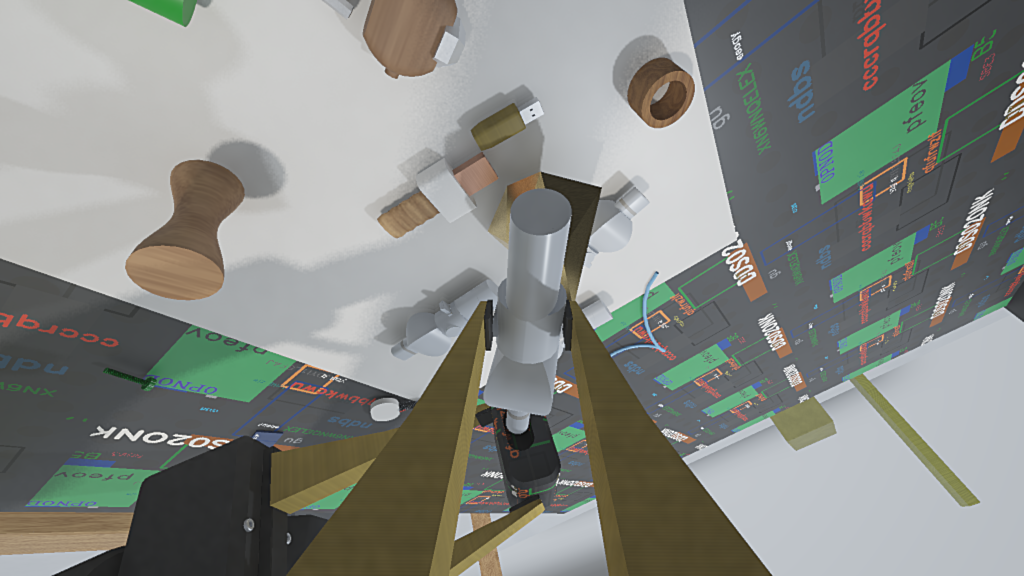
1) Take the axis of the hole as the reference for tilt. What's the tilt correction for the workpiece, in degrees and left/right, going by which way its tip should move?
4.1° right

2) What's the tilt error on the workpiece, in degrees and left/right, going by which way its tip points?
4.1° left

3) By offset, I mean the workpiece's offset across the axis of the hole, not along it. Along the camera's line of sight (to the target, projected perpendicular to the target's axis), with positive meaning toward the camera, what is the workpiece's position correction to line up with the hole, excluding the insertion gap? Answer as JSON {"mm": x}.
{"mm": 3}

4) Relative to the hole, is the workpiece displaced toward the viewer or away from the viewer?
Away from the viewer

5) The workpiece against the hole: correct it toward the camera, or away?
toward the camera

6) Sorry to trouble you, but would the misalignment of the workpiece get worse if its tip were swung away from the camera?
No

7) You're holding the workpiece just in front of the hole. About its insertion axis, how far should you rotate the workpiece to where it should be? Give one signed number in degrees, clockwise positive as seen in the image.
-23.8°

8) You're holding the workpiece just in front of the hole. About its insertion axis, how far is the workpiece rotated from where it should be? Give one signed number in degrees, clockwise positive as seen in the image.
+23.8°

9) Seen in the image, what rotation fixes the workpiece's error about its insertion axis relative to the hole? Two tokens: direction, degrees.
anticlockwise 23.8

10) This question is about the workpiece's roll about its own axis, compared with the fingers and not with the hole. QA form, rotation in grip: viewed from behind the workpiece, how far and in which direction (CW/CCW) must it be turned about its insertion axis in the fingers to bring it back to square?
8.5° CCW

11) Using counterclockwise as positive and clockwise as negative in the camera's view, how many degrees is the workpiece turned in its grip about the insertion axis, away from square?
-8.5°

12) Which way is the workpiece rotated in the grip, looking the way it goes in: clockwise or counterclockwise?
clockwise
